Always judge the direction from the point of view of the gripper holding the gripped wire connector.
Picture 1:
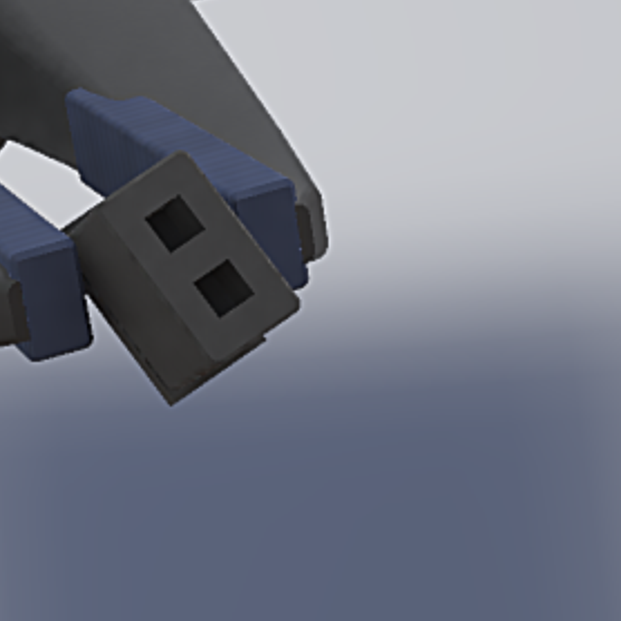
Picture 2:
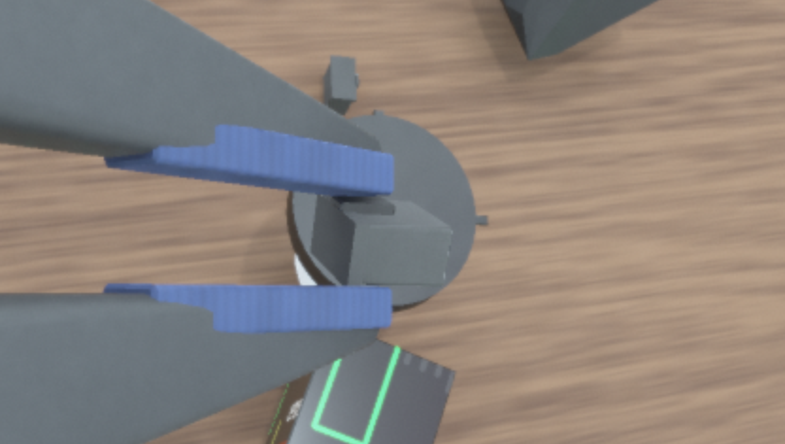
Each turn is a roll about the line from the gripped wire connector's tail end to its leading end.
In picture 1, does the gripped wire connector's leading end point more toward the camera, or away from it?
Toward
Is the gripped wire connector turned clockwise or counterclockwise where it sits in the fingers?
Clockwise
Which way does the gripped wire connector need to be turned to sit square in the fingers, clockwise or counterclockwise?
Counterclockwise
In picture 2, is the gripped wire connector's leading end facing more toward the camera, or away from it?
Away
